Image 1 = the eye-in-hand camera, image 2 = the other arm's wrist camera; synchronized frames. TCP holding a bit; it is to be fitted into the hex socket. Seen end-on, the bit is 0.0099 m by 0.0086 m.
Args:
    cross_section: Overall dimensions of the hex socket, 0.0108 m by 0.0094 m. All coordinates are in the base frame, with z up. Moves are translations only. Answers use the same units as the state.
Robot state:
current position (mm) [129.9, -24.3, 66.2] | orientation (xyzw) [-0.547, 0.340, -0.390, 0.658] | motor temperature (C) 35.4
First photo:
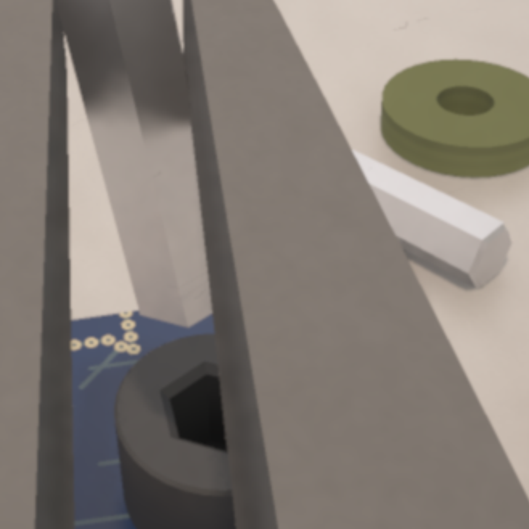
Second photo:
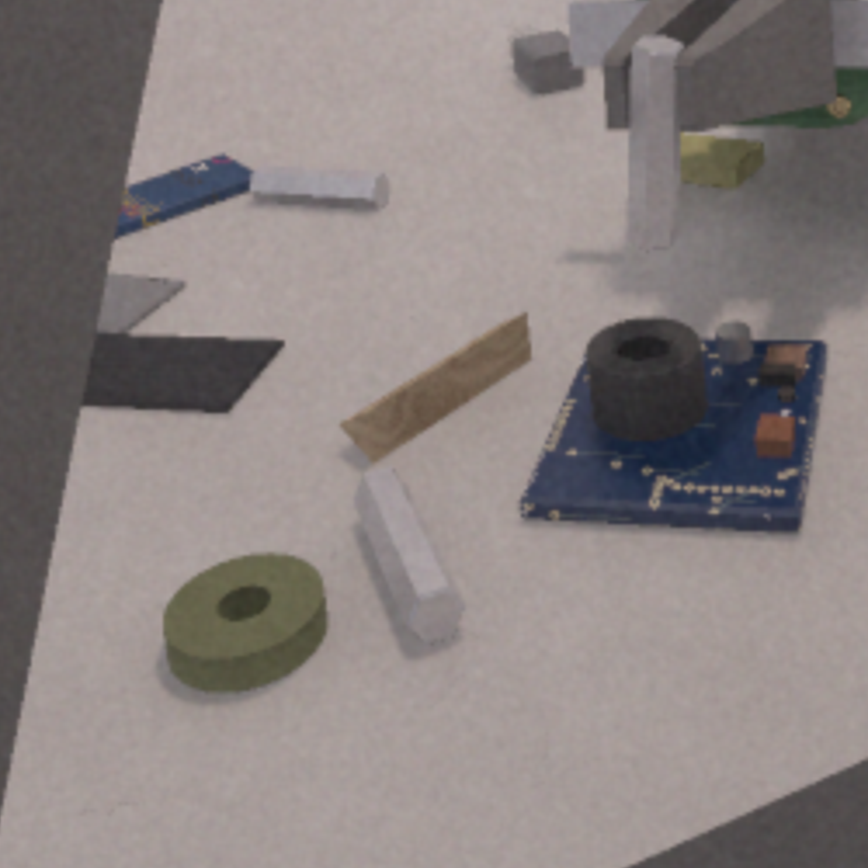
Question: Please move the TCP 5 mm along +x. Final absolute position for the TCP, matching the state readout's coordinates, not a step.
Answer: [134.9, -24.3, 66.2]

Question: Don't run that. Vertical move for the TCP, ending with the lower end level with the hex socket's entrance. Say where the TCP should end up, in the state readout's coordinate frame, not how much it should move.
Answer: [129.9, -24.3, 47.1]

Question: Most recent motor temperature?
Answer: 35.4 C
